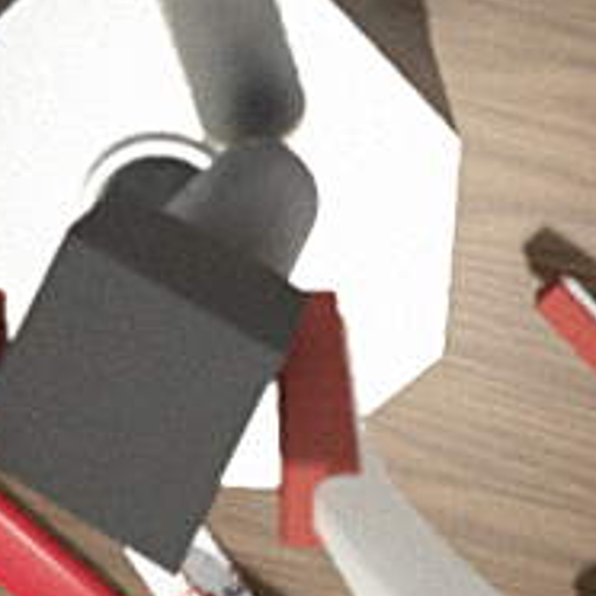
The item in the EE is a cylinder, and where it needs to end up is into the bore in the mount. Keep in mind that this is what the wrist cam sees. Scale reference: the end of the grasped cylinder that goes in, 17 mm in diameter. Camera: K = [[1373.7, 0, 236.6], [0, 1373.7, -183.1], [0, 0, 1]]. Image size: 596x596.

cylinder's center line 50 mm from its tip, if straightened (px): (251, 422)
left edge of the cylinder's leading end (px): (201, 189)
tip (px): (261, 199)
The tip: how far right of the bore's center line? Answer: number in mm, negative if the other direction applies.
14.0
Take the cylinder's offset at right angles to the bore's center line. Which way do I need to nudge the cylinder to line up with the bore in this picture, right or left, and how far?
Left, 14.0 mm
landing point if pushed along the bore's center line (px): (262, 167)
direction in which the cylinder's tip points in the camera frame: [0.17, 0.06, 0.98]
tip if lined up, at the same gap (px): (153, 252)
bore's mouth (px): (159, 218)
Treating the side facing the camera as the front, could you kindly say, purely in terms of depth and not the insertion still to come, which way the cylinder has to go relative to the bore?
Toward the back
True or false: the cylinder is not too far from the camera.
True
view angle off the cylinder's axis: 15°
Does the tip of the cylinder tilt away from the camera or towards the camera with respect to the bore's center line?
away
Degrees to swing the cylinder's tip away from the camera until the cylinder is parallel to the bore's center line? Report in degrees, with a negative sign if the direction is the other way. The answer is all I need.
-13
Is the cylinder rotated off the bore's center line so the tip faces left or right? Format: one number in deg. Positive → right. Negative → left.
9
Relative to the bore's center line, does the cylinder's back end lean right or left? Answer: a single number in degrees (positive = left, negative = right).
9
